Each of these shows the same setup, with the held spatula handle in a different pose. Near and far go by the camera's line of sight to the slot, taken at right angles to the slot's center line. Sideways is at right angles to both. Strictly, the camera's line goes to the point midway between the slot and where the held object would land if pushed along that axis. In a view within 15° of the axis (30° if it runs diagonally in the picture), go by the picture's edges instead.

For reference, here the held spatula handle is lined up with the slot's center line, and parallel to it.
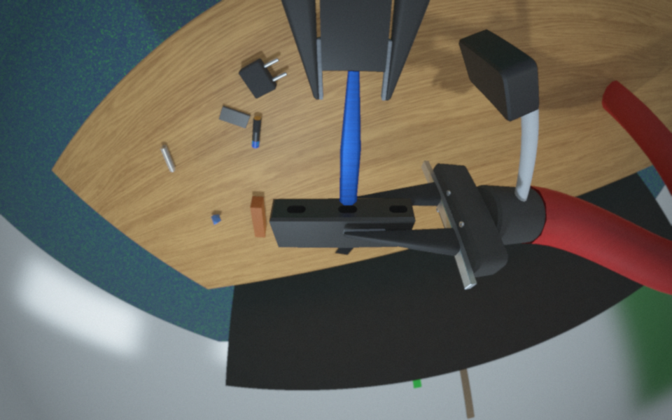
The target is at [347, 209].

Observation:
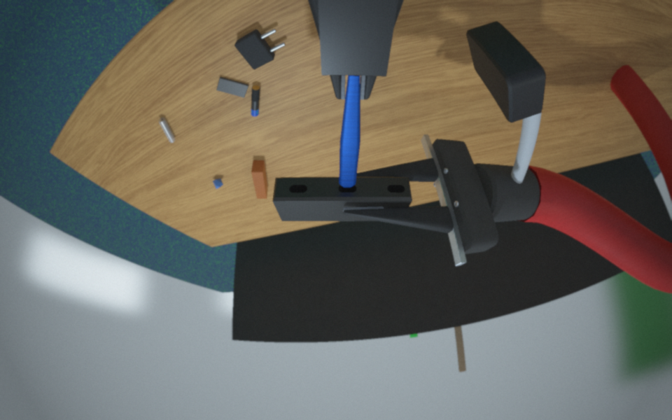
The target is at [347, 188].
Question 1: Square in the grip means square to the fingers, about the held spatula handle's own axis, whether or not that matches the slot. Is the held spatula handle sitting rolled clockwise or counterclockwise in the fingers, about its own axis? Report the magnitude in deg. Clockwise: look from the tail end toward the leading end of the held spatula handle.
0°
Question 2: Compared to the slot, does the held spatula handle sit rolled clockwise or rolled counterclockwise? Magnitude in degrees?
0°
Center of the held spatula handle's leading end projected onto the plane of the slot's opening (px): [347, 188]

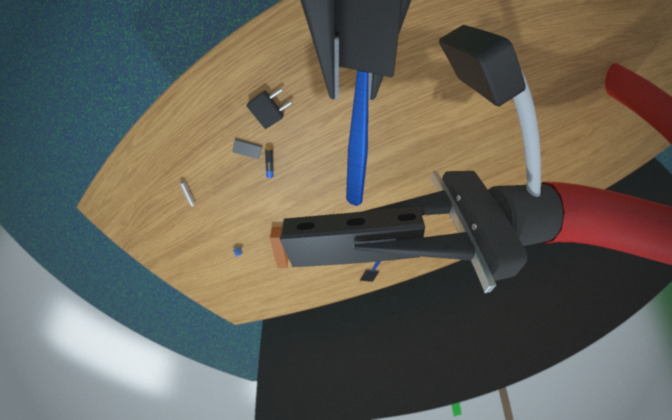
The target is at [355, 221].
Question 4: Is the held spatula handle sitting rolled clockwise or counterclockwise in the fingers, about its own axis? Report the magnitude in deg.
Clockwise, 26°
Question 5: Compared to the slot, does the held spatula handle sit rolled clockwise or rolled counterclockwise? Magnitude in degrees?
Clockwise, 26°
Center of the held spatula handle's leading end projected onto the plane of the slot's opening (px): [355, 216]

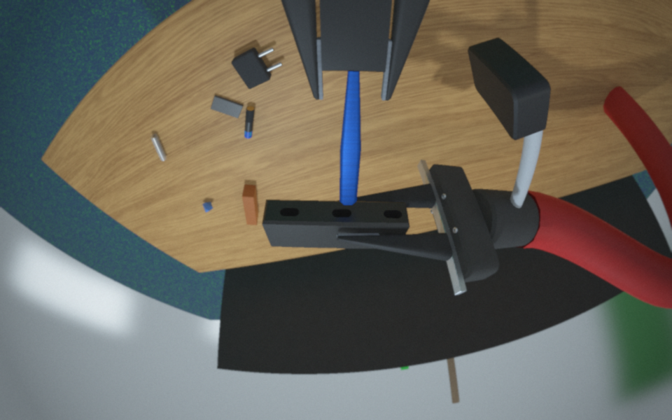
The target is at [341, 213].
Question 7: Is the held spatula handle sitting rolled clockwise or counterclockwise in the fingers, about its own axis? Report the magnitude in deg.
0°
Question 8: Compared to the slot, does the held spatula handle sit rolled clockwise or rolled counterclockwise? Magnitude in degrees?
0°
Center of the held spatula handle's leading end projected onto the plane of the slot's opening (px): [347, 208]

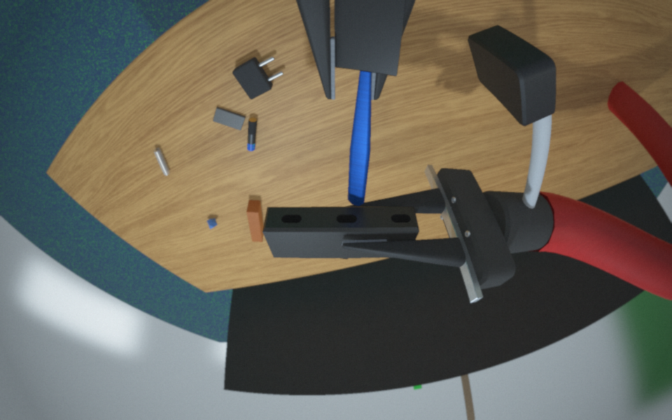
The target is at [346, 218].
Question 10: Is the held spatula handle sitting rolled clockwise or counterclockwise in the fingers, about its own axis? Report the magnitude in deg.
Clockwise, 18°
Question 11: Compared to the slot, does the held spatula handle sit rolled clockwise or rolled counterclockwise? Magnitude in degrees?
Clockwise, 18°
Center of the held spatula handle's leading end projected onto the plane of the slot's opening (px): [355, 203]

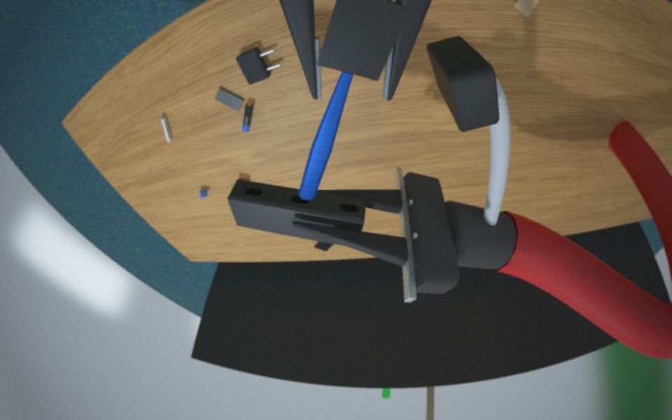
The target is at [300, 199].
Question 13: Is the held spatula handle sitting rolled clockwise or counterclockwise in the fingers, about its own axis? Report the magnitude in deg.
0°
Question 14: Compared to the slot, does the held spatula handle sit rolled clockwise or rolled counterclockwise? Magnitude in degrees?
Counterclockwise, 8°
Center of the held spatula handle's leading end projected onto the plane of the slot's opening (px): [305, 206]

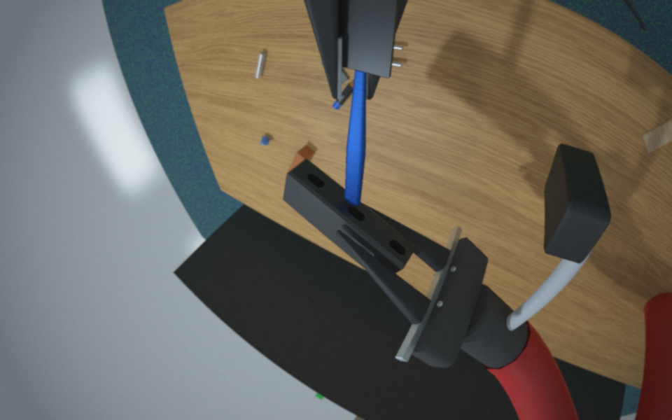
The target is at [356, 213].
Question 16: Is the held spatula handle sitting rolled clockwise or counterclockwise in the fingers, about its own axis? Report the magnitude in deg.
Clockwise, 32°
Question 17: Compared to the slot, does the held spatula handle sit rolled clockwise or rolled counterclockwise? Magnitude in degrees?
Counterclockwise, 5°
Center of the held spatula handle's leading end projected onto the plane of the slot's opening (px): [351, 204]

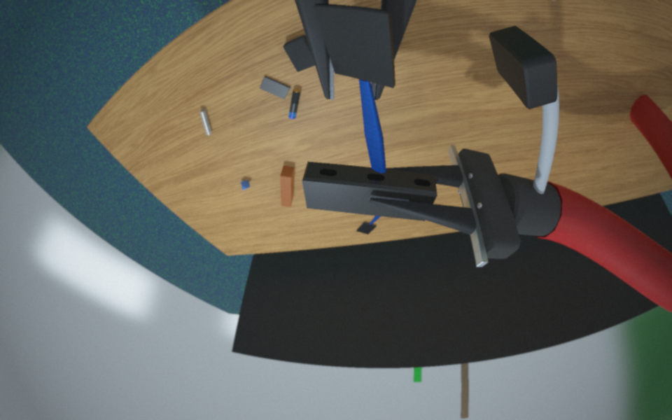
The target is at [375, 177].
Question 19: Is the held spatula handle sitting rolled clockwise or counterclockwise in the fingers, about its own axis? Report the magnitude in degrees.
Clockwise, 29°
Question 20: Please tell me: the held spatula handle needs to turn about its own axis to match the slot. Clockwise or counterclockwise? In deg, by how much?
Counterclockwise, 23°
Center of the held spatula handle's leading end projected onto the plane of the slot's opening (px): [377, 176]
